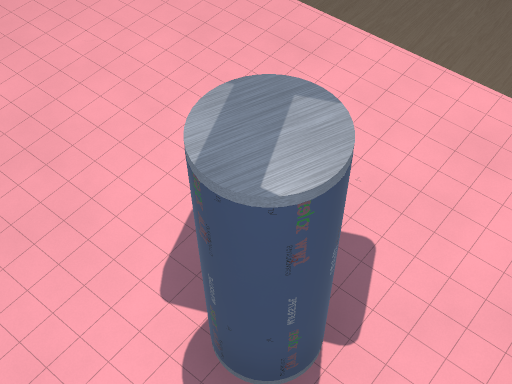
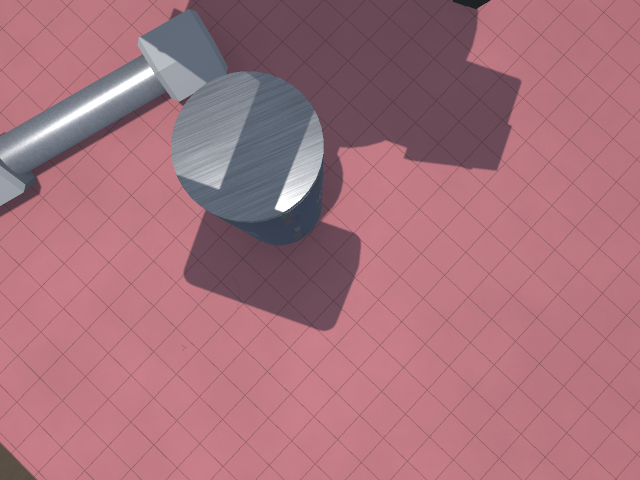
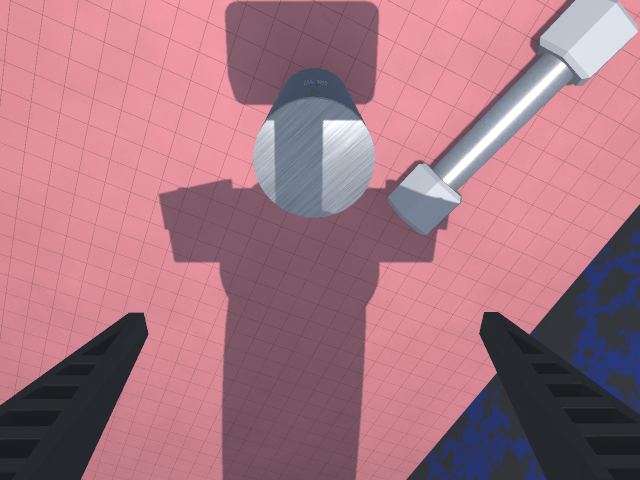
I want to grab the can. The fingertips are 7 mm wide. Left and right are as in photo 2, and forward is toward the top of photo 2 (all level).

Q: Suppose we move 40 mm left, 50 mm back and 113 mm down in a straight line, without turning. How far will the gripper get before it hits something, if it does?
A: All the way
